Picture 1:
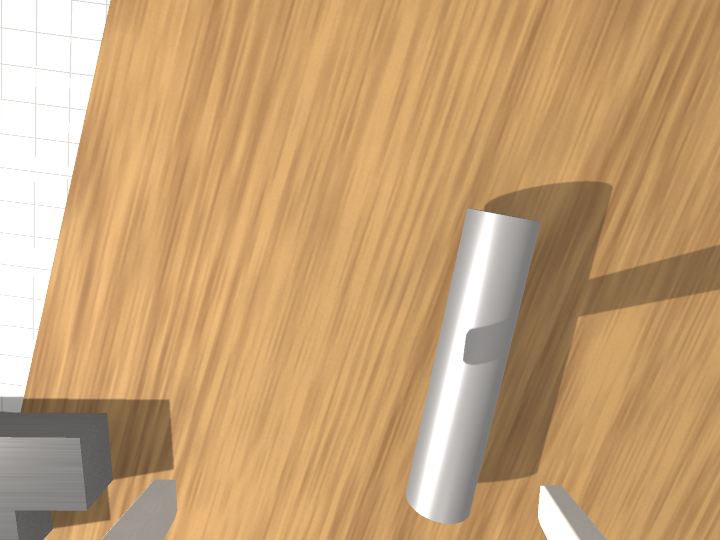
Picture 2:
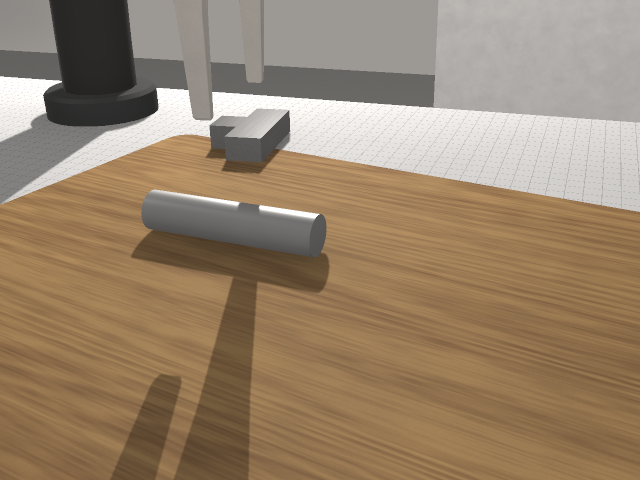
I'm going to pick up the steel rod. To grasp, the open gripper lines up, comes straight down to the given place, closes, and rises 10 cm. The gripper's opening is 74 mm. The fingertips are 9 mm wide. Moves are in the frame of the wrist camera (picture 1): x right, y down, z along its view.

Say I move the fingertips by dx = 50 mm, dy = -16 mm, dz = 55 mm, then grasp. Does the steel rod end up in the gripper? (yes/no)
yes

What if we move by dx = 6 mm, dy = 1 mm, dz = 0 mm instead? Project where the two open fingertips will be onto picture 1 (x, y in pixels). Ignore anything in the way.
(203, 500) and (566, 506)

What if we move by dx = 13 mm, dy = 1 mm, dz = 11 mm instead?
(252, 477) and (577, 482)

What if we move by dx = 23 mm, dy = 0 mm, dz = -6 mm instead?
(282, 510) and (668, 516)

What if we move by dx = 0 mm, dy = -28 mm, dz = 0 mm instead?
(176, 357) and (539, 362)

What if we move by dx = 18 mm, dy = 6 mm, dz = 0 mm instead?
(263, 526) and (625, 531)

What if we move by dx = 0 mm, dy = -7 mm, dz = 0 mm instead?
(176, 461) and (539, 467)

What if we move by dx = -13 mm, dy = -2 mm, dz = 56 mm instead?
(200, 407) and (432, 410)
